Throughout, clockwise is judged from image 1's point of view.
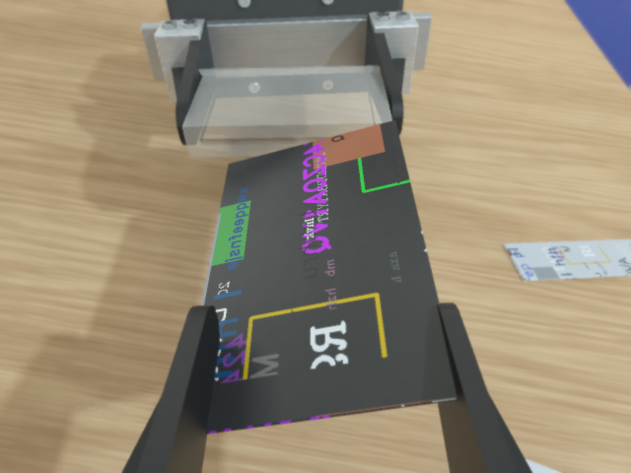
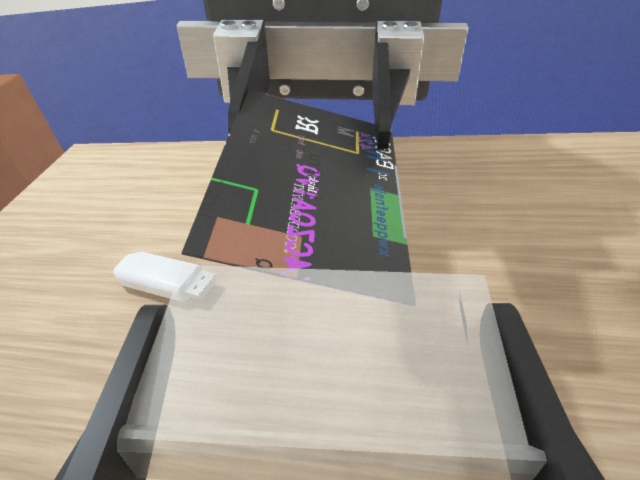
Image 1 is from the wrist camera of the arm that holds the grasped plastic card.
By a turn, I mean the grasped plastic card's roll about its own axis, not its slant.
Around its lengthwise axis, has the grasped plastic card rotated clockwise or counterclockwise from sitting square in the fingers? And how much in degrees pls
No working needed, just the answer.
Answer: counterclockwise, 16°
